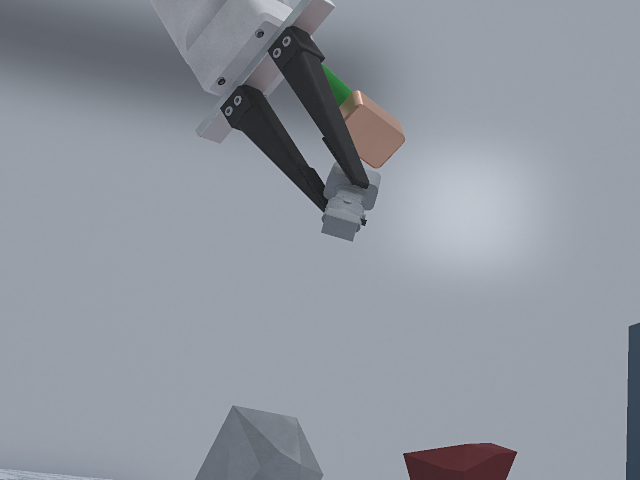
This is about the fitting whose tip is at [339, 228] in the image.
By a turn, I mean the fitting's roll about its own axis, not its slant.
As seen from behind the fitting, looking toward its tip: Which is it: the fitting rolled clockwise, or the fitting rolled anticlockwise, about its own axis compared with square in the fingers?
Clockwise
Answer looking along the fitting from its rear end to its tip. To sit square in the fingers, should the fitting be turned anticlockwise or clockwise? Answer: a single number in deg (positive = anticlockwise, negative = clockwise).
26
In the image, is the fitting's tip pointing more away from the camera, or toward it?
Toward
